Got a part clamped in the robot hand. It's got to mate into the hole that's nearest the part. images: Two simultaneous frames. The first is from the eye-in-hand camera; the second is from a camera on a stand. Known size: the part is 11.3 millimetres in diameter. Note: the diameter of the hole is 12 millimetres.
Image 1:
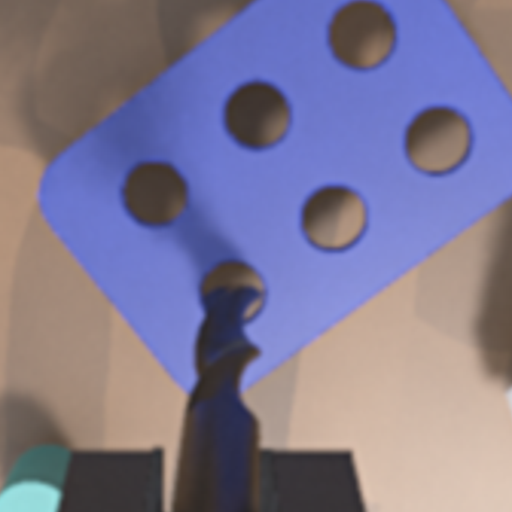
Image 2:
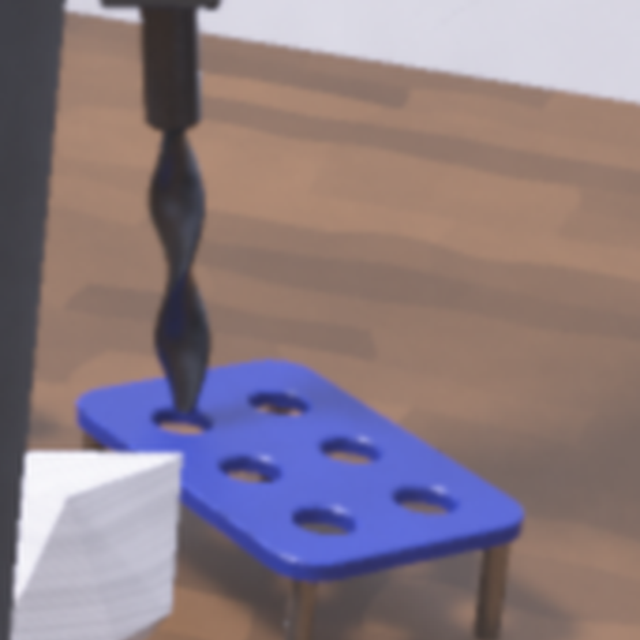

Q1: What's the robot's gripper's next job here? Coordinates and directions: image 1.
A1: Tilt the part's rear end 7° toward the top of the picture, pivoting on its leading end. Then slide it straight in.
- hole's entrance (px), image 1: (232, 294)
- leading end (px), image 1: (231, 297)
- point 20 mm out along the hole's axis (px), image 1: (231, 318)
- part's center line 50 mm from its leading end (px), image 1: (223, 410)
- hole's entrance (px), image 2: (182, 419)
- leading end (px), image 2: (184, 402)
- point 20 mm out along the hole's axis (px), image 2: (191, 325)
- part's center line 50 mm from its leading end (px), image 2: (174, 160)
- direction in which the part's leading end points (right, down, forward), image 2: [0.06, 0.97, 0.24]
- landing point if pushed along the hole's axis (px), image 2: (182, 419)
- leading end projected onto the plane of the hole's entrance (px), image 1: (232, 293)
